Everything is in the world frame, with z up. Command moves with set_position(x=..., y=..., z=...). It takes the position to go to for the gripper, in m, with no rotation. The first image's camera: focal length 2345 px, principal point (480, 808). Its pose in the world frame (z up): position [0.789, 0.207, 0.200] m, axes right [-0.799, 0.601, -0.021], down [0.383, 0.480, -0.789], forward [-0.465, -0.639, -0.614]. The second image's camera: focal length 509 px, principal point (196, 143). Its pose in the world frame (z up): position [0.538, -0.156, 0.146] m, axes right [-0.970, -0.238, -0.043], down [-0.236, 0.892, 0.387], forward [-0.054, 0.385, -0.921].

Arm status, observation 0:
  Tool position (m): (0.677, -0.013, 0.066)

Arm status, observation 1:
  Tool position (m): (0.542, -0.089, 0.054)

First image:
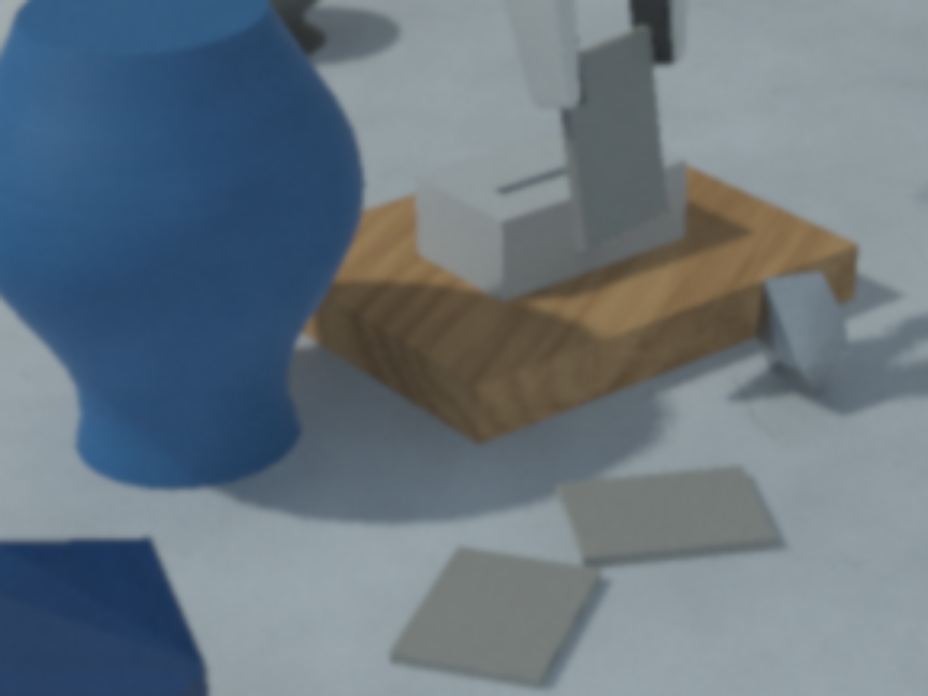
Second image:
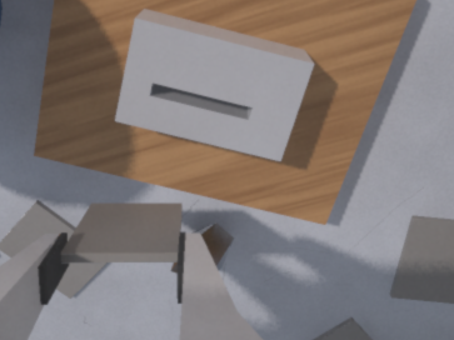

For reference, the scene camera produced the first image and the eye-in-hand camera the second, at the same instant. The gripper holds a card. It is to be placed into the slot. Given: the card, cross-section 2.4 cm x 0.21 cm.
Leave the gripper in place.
set_position(x=0.542, y=-0.089, z=0.054)
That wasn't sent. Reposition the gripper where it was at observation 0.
set_position(x=0.677, y=-0.013, z=0.066)
